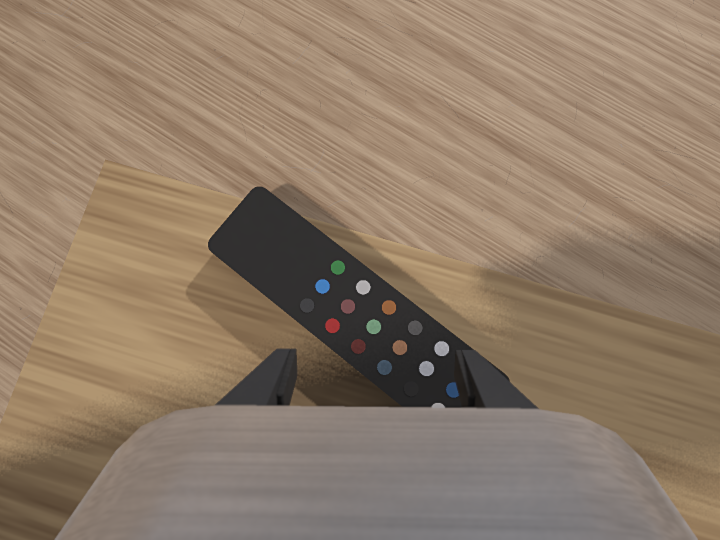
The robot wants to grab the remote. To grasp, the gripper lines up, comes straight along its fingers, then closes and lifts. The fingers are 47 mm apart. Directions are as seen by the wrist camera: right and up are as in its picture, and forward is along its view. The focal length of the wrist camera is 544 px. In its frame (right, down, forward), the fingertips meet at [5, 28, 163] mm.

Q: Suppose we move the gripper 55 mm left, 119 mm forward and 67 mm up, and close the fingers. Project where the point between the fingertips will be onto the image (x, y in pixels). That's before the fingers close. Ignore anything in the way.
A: [262, 194]

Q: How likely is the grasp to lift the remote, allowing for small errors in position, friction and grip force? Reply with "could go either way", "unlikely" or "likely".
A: unlikely
